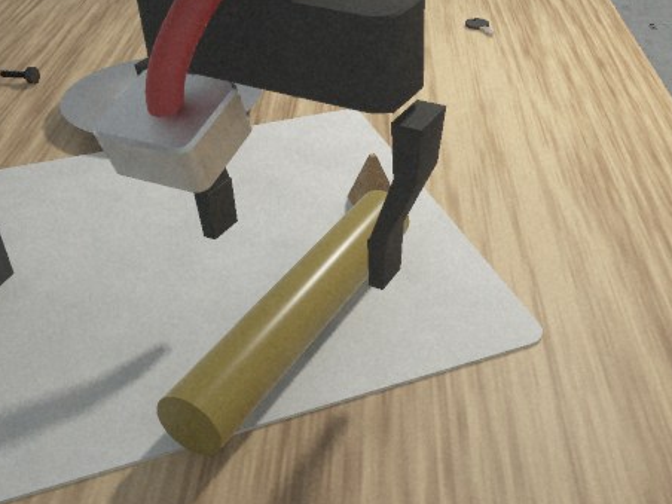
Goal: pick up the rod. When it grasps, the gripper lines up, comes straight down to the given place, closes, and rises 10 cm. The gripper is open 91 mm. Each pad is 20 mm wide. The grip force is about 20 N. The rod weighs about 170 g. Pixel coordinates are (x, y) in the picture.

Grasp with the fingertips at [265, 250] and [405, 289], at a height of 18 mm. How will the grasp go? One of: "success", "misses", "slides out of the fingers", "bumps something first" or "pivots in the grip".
success
